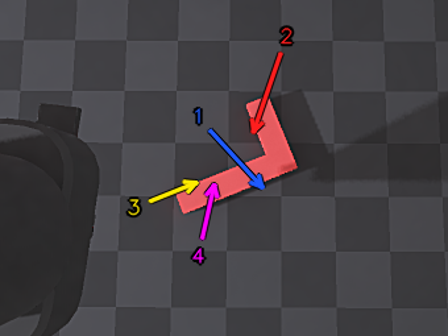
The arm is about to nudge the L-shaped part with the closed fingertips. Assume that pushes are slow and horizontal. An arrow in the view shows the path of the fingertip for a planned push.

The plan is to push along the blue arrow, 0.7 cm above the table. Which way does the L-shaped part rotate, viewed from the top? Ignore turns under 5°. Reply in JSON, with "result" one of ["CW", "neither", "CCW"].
{"result": "CCW"}
